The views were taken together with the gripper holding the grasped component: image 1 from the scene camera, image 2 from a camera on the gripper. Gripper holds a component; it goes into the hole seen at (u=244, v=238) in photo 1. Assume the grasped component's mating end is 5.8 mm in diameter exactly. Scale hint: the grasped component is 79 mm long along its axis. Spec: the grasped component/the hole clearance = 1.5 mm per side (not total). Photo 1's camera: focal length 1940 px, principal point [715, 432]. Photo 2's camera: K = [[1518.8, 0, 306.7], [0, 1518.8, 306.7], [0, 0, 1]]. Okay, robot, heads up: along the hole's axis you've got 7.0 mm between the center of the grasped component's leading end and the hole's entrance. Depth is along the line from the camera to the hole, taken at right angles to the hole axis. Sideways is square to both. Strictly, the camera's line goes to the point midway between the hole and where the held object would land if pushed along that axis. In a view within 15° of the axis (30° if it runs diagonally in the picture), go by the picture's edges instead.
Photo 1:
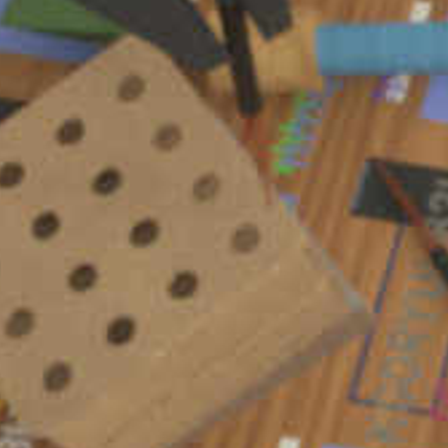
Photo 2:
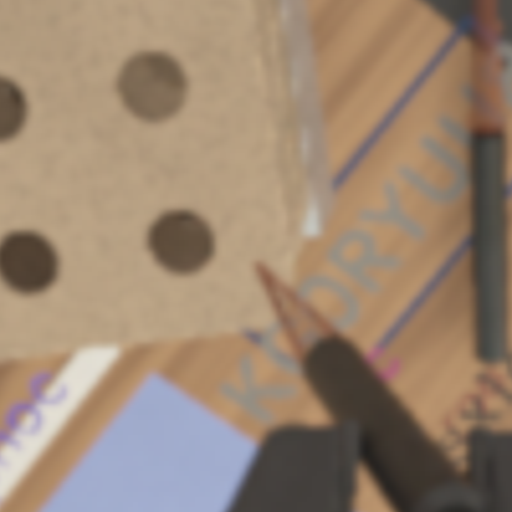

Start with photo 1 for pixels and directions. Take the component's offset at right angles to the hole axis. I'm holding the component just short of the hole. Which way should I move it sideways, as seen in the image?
Left.
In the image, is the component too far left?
No
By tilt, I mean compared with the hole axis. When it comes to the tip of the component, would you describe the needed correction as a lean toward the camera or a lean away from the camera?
Away
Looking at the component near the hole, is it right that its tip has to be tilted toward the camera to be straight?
No
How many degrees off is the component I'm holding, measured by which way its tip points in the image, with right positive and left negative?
-15°
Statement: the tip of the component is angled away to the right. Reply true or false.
false
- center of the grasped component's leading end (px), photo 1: [270, 208]
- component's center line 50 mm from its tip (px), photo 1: [244, 79]
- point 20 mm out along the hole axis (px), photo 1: [217, 204]
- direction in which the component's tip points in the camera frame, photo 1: [-0.08, 0.51, 0.86]
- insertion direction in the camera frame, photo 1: [0.12, 0.34, 0.93]
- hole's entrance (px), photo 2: [180, 243]
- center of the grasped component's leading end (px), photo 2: [257, 264]
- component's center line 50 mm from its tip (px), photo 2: [357, 398]
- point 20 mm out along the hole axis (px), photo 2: [157, 295]
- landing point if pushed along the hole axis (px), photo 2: [262, 247]
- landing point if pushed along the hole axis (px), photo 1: [279, 220]
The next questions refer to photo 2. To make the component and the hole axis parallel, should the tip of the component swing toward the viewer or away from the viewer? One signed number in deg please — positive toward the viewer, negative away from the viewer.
9
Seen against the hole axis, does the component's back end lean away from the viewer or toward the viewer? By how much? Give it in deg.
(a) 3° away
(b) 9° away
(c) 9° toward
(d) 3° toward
c
